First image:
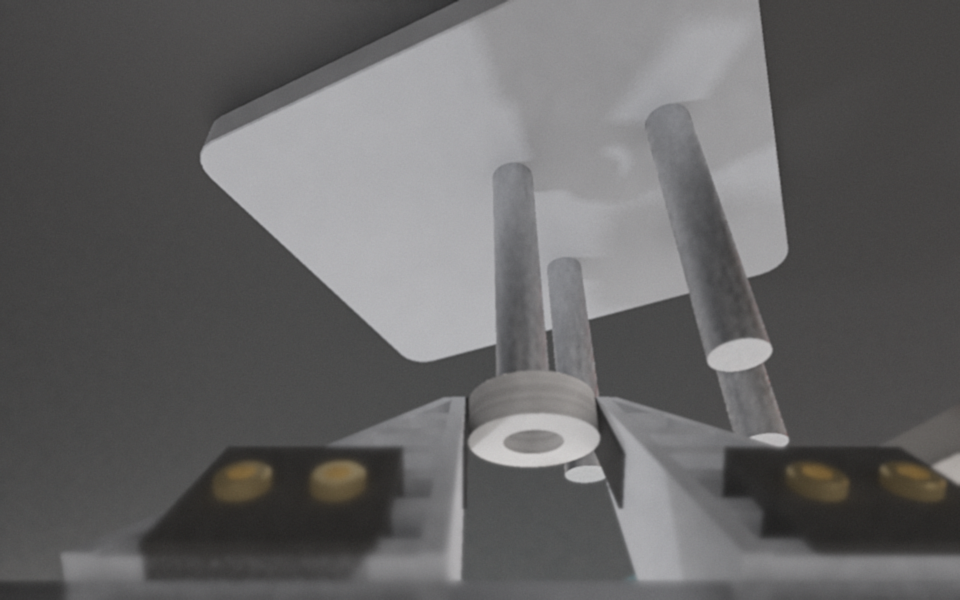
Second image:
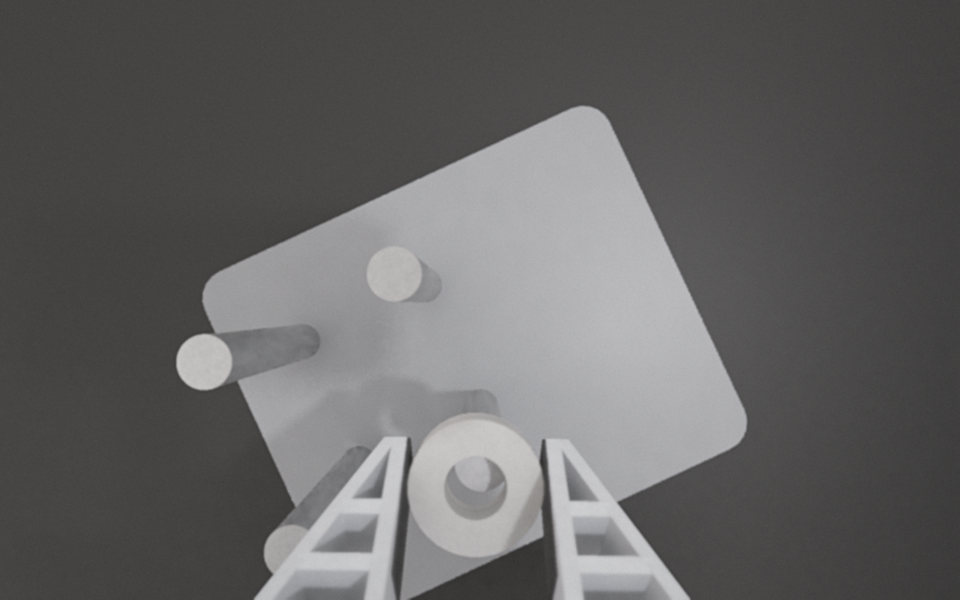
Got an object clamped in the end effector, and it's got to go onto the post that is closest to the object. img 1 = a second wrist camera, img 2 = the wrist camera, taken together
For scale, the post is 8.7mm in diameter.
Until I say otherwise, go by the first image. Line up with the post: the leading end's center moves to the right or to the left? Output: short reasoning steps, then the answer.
Leading end at (531, 400), post at (524, 403)
Gap along the axis ≈ 0.4 mm
Pushed straight on, it lands at (531, 398)
Its miss has a component of 7.2 px to the right
Scale that way ≈ 6.3 px/mm
Offset = 7.2 / 6.3 = 1.1 mm
Final answer: Left
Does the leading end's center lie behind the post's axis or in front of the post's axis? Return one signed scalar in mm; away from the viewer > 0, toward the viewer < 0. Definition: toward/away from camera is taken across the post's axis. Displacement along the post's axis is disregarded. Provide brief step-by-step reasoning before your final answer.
The first image: leading end at (531, 400), post at (524, 403)
The second image: leading end at (475, 475), post at (482, 464)
Let g be the gap along the axis, d the offset away from the first image's camera, and s the offset to the right in the first image
s ≈ 1.1 mm
In the first image it looks -0.5 mm out along the axis: 0.88 g + 0.47 d = -0.5
In the second image it looks 1.7 mm out along the axis: 0.25 g - 0.97 d + 0.05 s = 1.7
Solving: g = 0.3 mm, d = -1.6 mm
Final answer: -1.6
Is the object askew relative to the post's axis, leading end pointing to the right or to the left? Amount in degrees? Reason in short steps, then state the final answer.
Leading end at (531, 400)
10 mm back along its center line: (534, 461)
If it were straight, that would be at (534, 460)
The difference has a component of 0.2 px to the left
At about 6.79 px/mm, that's 0.2 / 6.79 = 0.0 mm
Its rear end leans asin(0.0 / 10) = 0° that way
Final answer: 0 degrees
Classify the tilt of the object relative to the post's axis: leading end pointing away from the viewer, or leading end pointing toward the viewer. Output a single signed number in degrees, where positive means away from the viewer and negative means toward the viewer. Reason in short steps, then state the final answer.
Leading end at (531, 400)
10 mm back along its center line: (534, 461)
If it were straight, that would be at (534, 460)
The difference has a component of 0.6 px away from the viewer
At about 2.69 px/mm, that's 0.6 / 2.69 = 0.2 mm
Its rear end leans asin(0.2 / 10) = 1° that way, so its leading end points toward the viewer
Final answer: -1
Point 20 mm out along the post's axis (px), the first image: (530, 531)
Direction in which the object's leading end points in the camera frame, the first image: [0.00, -0.80, 0.59]
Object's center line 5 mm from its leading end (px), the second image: (475, 484)
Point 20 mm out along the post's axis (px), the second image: (483, 505)
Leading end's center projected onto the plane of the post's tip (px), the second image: (475, 475)
